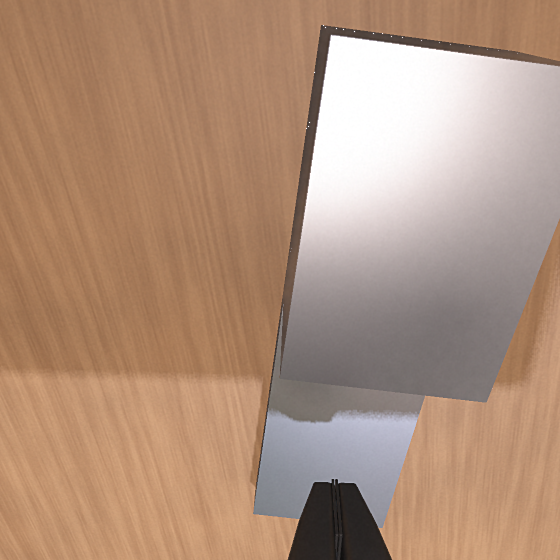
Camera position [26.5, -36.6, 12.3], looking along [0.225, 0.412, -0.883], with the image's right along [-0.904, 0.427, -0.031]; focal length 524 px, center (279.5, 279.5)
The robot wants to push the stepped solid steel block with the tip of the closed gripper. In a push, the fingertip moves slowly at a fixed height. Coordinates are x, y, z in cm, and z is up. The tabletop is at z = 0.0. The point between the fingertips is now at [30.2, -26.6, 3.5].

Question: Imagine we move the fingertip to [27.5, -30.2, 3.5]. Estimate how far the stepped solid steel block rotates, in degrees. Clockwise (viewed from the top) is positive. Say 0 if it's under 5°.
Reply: 0

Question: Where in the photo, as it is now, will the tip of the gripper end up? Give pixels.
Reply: [386, 349]

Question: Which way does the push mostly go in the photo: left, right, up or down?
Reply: up
